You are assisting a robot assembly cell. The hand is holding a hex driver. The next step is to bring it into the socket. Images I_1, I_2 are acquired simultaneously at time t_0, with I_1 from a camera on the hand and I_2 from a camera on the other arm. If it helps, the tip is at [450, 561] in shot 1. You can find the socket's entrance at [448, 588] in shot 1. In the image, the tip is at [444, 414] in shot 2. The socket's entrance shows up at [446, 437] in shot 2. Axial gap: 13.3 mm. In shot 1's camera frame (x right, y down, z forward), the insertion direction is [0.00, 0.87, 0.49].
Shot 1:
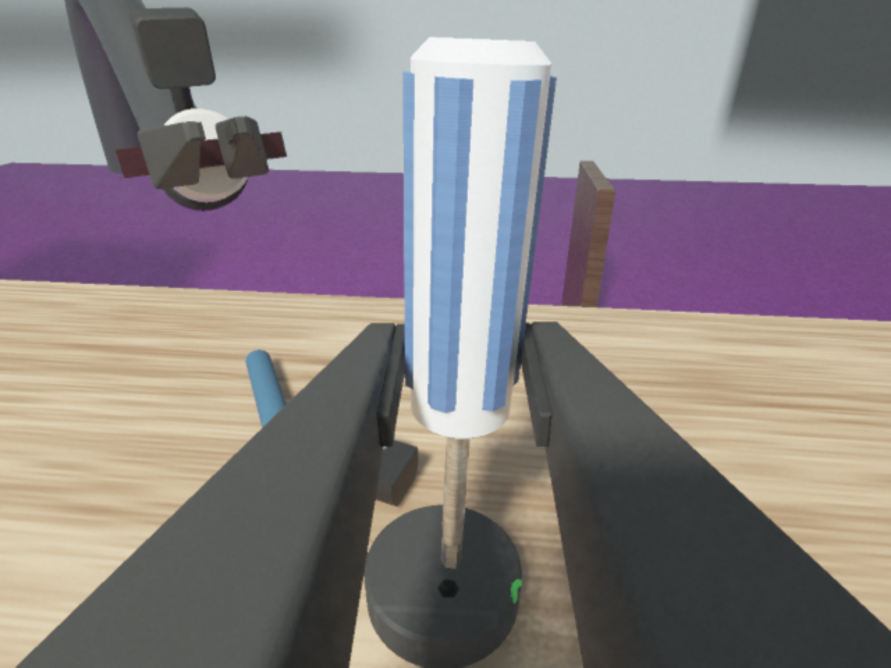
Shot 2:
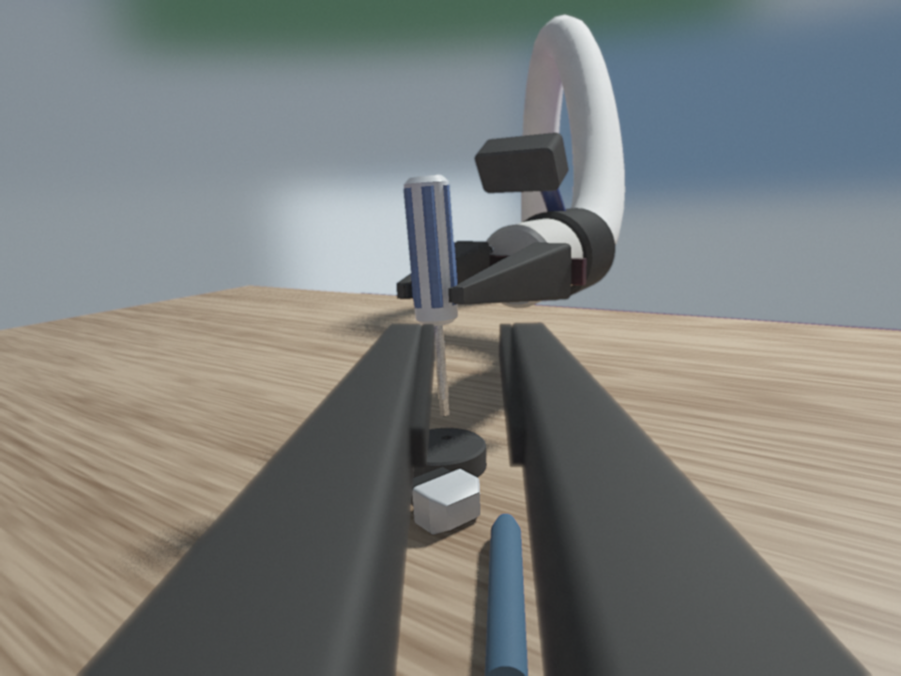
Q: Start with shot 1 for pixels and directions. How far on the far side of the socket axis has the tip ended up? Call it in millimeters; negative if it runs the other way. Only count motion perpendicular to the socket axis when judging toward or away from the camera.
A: -1
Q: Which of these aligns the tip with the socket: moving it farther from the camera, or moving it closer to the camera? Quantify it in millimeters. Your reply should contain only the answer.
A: 1 mm farther
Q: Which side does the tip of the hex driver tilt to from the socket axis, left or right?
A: left
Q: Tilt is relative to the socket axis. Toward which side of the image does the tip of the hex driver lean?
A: Left
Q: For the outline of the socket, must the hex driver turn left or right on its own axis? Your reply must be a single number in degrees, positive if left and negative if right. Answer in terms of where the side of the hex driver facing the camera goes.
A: 1
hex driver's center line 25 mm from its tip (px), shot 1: [454, 498]
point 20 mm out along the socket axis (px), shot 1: [449, 543]
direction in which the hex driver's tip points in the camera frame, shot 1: [-0.03, 0.87, 0.49]
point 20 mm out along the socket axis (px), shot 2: [444, 404]
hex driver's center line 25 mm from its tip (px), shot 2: [441, 371]
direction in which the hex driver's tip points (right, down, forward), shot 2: [0.08, 0.97, 0.21]
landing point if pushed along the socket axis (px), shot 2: [446, 437]
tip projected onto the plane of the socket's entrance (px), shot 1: [450, 590]
